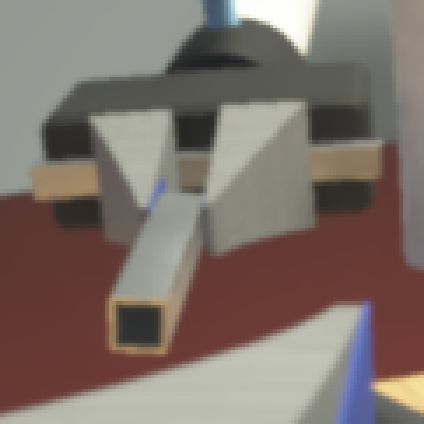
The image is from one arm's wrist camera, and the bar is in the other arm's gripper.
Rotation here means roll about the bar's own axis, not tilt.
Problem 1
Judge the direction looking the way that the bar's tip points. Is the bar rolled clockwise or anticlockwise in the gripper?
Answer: anticlockwise

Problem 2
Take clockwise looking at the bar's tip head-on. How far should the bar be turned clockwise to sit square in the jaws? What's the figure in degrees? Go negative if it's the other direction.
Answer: -7.3
